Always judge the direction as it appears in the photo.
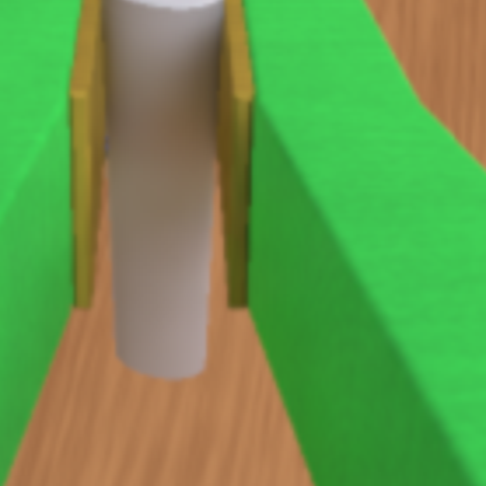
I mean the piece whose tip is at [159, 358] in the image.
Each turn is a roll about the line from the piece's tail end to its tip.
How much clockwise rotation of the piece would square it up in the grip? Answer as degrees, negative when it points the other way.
-12
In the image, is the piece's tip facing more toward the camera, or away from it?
away
